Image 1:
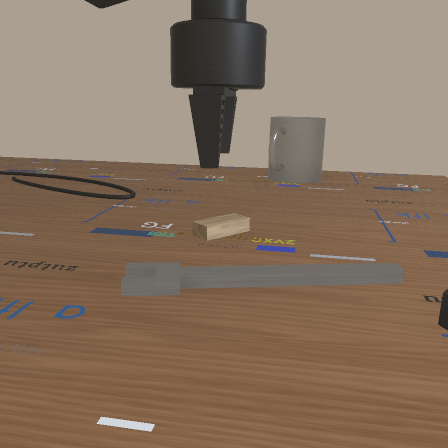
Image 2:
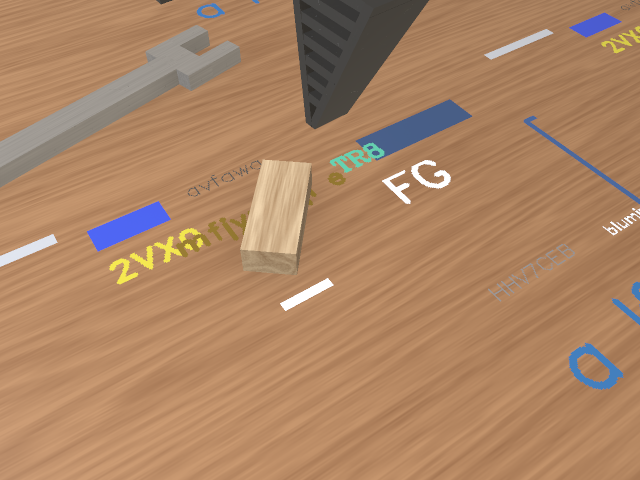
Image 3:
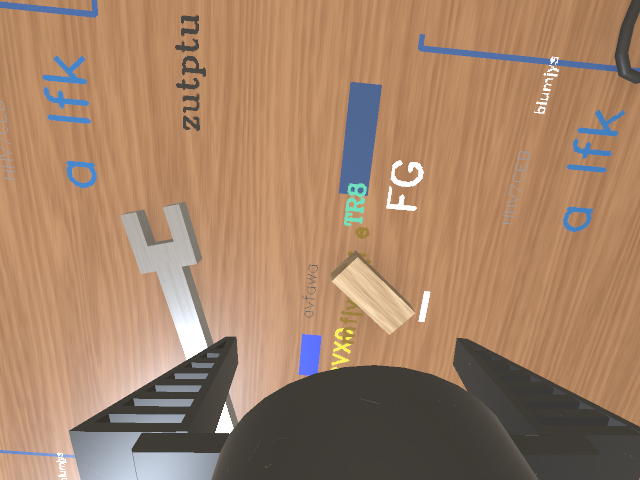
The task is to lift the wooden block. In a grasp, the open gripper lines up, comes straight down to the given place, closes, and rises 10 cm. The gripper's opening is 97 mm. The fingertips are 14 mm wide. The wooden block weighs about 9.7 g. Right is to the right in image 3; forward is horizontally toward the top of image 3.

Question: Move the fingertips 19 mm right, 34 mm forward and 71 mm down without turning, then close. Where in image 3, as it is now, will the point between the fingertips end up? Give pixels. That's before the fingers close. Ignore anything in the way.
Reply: [367, 236]

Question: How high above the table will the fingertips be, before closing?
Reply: 3 mm

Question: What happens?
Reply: The fingers miss it, and close on air.

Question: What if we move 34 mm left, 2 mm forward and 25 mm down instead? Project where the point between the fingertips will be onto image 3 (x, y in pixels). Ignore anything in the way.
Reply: [277, 319]

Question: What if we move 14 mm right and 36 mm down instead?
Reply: [365, 311]

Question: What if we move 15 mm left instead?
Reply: [312, 350]

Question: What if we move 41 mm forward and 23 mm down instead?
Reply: [344, 248]

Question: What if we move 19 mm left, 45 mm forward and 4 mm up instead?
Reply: [300, 257]

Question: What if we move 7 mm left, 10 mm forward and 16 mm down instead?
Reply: [328, 314]

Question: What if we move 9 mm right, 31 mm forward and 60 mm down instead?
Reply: [354, 245]

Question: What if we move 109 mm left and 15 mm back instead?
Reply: [106, 379]
